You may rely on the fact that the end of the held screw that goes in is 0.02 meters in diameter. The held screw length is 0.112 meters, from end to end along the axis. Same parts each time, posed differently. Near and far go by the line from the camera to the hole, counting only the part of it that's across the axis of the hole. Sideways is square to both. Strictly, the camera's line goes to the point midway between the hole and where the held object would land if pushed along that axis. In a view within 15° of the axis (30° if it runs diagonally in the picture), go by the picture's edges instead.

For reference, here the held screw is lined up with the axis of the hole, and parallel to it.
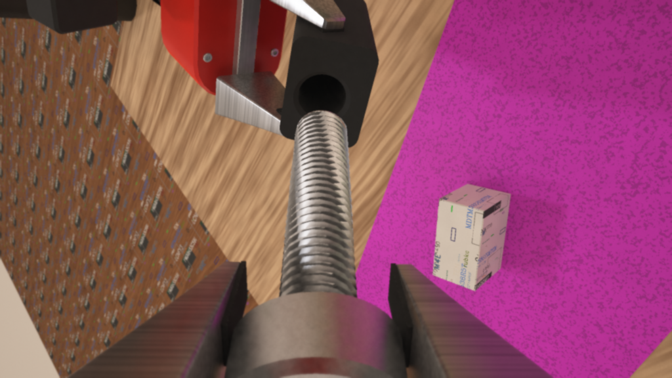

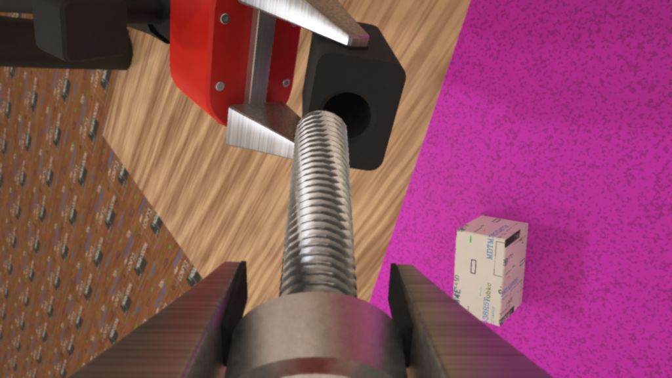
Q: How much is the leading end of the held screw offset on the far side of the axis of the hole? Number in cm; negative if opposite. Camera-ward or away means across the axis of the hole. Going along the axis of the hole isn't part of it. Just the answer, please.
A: -0.24
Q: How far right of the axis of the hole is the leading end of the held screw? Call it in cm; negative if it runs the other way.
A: -1.08
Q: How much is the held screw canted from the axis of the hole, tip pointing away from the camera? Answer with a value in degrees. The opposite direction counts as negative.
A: -6
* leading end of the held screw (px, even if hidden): (321, 132)
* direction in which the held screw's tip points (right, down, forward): [-0.01, -0.60, 0.80]

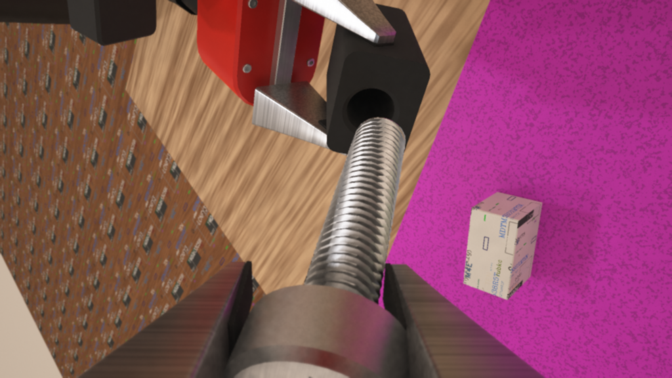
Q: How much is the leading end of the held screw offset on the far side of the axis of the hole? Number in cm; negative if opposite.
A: -0.18
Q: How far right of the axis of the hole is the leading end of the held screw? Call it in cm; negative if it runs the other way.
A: 0.19
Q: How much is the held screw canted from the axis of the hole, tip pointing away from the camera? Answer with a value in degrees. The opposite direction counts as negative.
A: 4
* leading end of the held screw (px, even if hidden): (379, 139)
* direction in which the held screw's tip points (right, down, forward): [0.20, -0.57, 0.80]

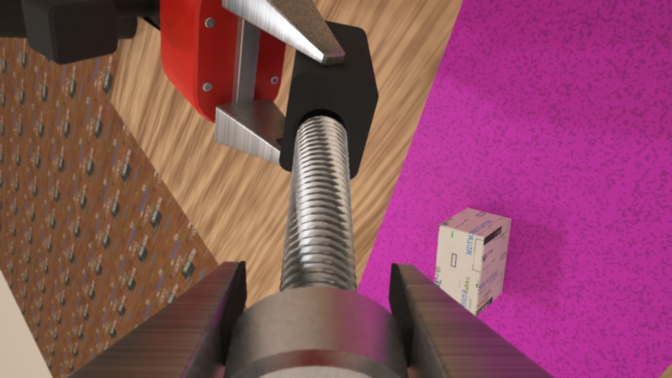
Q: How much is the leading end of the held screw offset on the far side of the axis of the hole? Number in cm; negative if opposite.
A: -0.84
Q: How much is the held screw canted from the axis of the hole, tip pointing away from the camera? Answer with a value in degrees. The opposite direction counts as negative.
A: 1
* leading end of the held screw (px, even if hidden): (321, 137)
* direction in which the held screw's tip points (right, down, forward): [-0.02, -0.58, 0.82]

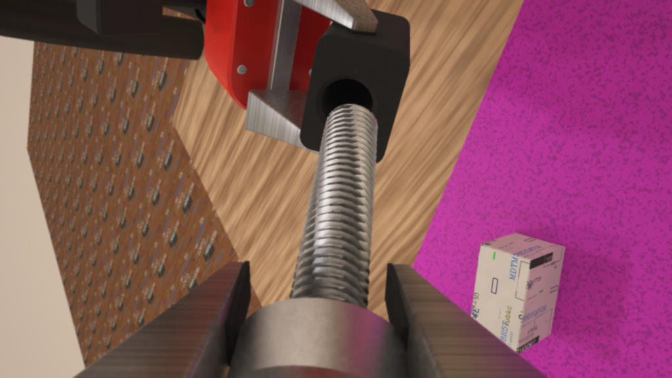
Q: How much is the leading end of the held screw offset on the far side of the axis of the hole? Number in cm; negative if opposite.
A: 0.26
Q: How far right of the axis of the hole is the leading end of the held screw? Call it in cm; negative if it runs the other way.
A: 0.42
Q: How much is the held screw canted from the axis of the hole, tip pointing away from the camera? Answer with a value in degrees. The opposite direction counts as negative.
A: -9
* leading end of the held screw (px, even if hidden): (351, 125)
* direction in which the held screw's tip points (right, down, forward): [0.09, -0.64, 0.77]

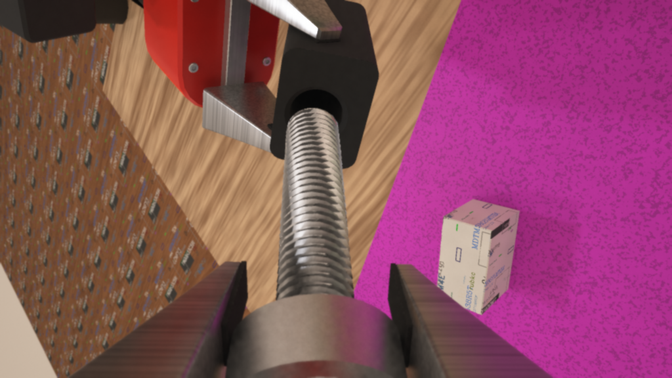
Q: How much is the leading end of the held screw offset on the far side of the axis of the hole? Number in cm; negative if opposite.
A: 0.23
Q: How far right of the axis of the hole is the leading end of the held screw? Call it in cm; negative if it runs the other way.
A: -0.12
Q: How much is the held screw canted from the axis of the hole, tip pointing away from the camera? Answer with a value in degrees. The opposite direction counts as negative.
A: -1
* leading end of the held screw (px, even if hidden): (312, 129)
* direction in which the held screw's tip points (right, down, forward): [-0.05, -0.62, 0.79]

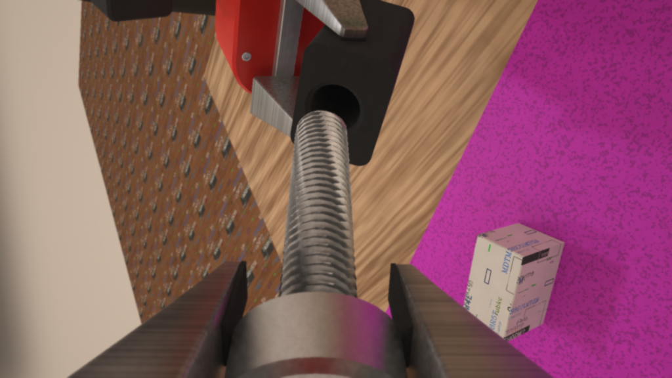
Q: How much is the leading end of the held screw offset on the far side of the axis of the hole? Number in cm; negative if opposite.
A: 0.27
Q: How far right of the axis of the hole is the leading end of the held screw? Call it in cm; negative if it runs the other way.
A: -0.05
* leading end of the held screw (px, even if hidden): (321, 132)
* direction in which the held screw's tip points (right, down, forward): [-0.01, -0.60, 0.80]

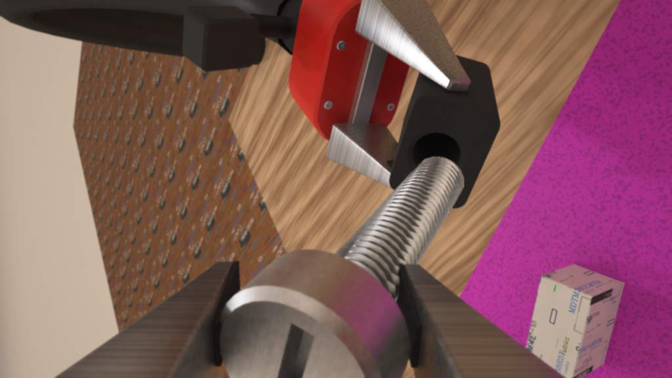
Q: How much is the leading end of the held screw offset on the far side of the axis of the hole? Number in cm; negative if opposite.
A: -0.17
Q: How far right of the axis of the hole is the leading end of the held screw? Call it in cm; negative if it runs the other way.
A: 0.19
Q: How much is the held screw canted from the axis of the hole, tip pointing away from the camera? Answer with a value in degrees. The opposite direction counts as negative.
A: 7
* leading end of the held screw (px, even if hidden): (439, 179)
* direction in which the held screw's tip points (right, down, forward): [0.44, -0.36, 0.82]
